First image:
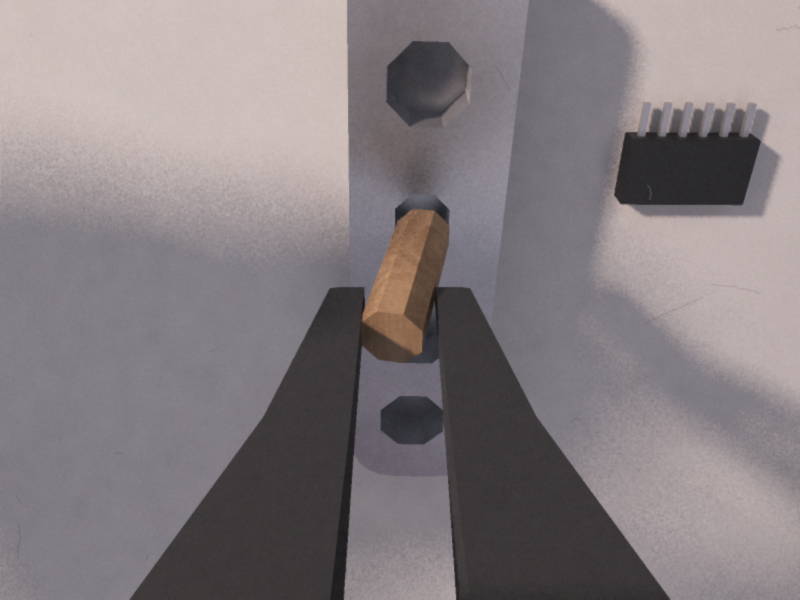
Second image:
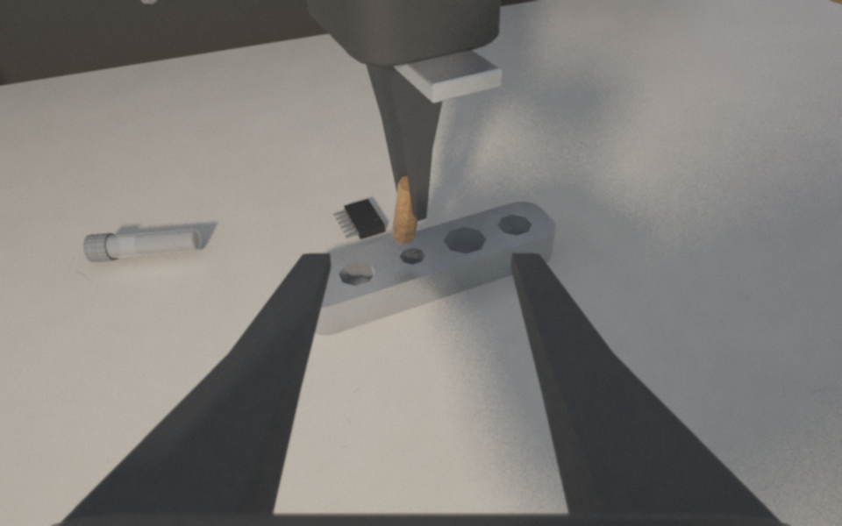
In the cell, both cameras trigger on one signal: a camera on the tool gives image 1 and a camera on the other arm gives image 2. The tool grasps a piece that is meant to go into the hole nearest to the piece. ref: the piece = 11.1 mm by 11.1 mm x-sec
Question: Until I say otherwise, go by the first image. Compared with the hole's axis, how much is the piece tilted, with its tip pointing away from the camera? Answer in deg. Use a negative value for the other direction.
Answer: -6

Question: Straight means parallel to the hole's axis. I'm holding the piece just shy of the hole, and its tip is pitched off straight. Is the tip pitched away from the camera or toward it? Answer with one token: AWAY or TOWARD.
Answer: TOWARD

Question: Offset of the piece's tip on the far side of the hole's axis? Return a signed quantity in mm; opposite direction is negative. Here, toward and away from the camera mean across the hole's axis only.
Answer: -4.1

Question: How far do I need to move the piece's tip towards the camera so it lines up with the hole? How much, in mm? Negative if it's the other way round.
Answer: -4.1
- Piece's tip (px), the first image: (423, 232)
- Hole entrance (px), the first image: (422, 219)
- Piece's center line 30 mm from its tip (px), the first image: (396, 320)
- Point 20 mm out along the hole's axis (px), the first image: (424, 259)
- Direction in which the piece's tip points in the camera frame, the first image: [0.19, -0.60, 0.78]
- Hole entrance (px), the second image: (412, 256)
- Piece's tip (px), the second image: (403, 235)
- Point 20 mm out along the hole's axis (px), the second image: (410, 226)
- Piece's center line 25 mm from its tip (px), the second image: (408, 199)
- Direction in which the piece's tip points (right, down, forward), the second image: [-0.13, 0.65, 0.75]
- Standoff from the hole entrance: 15.7 mm
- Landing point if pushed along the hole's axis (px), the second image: (405, 258)
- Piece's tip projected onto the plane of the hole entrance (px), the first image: (421, 203)

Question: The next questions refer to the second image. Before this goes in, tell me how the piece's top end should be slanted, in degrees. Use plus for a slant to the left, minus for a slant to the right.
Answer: +10°

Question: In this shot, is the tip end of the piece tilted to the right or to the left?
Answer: It's tilted to the left.

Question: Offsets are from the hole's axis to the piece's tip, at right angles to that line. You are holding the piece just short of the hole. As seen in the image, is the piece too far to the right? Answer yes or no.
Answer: No

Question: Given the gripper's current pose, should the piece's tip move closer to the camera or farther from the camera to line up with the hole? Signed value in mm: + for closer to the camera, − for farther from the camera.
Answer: -1.6
